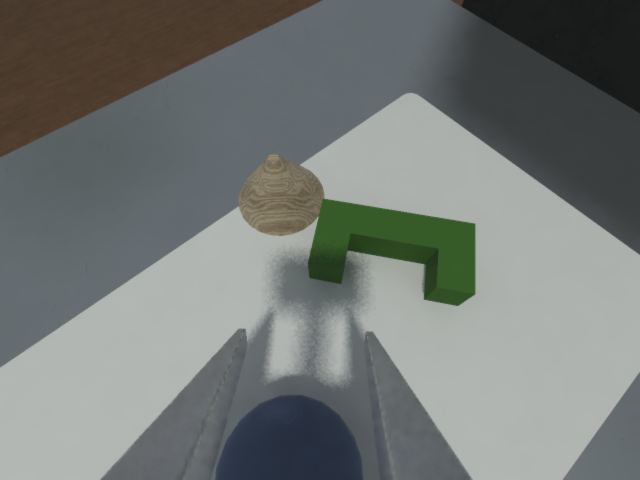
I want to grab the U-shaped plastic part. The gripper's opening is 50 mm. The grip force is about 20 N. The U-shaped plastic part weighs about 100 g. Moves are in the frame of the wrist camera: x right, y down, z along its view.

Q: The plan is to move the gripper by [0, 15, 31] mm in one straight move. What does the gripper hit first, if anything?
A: Nothing

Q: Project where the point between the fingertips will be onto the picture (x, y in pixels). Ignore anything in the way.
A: [308, 349]

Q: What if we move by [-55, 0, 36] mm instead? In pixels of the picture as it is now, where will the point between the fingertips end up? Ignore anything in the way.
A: [204, 318]

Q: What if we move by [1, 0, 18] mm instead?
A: [308, 326]

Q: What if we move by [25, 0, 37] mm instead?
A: [355, 317]

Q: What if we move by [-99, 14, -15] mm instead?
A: [41, 386]

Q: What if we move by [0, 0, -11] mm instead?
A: [304, 346]

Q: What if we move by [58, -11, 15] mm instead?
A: [431, 305]

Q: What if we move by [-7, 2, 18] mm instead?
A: [292, 330]

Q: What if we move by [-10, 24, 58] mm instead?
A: [293, 349]
